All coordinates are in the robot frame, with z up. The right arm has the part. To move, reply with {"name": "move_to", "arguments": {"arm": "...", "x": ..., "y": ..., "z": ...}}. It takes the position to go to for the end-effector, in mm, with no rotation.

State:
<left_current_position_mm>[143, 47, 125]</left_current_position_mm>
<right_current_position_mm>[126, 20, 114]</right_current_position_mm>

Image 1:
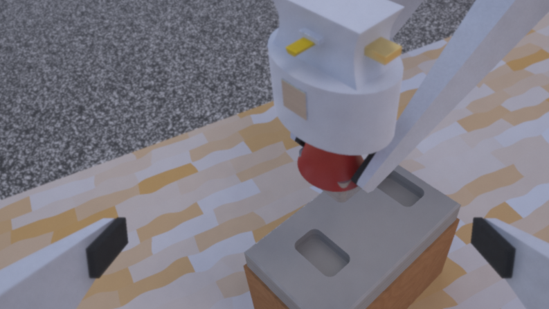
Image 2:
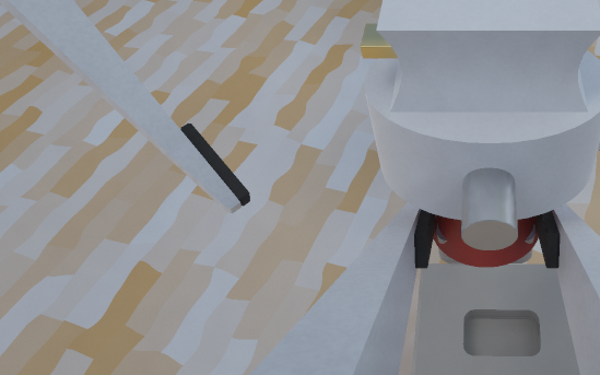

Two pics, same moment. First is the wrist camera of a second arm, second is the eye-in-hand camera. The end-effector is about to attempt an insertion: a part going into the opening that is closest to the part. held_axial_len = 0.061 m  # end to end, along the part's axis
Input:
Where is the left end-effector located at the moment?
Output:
[143, 47, 125]
